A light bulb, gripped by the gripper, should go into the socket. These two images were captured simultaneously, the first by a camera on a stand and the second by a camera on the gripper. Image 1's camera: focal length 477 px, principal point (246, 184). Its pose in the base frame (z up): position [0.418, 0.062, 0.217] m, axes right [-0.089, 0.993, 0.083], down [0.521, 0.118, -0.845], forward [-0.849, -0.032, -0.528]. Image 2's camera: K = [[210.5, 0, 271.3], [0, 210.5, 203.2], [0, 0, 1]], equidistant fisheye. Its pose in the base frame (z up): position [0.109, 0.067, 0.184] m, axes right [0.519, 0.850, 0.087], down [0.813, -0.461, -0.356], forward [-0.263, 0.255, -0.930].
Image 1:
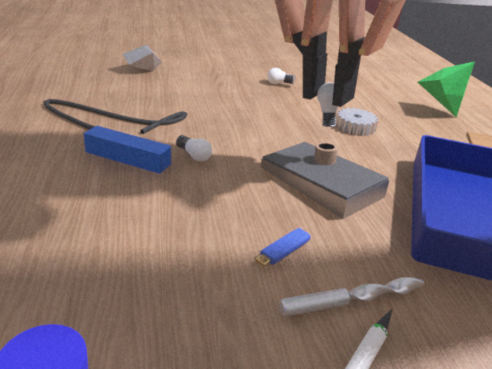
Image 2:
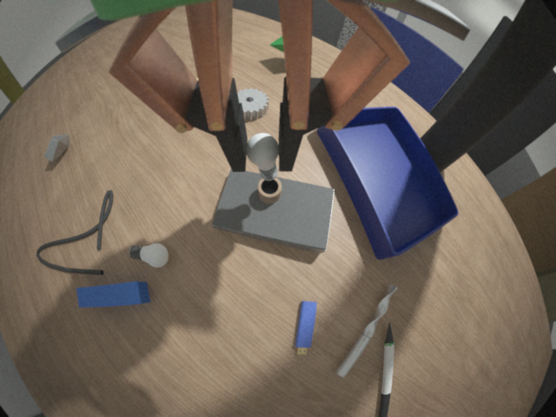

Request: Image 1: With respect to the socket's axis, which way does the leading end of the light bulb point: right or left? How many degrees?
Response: Right, 5.3 deg

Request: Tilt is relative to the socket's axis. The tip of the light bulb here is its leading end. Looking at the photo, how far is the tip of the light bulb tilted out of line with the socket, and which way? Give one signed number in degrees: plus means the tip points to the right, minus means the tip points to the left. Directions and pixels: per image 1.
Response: 5.3°

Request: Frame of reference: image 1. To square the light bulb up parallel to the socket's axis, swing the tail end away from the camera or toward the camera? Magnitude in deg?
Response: Toward, 9.7 deg
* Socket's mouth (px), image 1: (326, 146)
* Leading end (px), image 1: (329, 125)
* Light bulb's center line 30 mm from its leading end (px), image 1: (329, 88)
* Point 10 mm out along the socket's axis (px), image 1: (327, 135)
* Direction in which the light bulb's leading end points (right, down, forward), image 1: [0.03, 0.95, 0.30]
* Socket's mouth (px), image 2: (269, 186)
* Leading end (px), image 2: (269, 174)
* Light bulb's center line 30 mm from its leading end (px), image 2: (260, 143)
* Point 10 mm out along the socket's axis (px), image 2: (269, 180)
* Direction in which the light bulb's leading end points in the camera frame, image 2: [0.16, 0.47, 0.87]
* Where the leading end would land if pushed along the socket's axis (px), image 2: (269, 186)
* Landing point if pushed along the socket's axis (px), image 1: (326, 146)

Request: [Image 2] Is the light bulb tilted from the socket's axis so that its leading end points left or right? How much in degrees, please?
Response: Right, 8.8 deg
